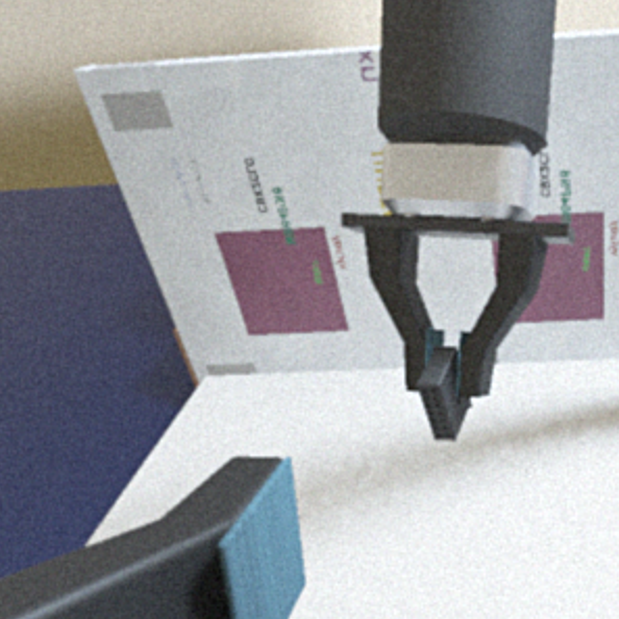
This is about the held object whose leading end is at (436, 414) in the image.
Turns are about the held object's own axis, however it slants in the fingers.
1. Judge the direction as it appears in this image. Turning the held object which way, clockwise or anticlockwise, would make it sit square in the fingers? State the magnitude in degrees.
6° clockwise
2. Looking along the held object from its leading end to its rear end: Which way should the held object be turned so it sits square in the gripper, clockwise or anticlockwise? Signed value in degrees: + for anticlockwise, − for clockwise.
-6
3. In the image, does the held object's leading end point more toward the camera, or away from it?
toward
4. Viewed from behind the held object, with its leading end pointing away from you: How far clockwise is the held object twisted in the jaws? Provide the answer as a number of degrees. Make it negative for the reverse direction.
6
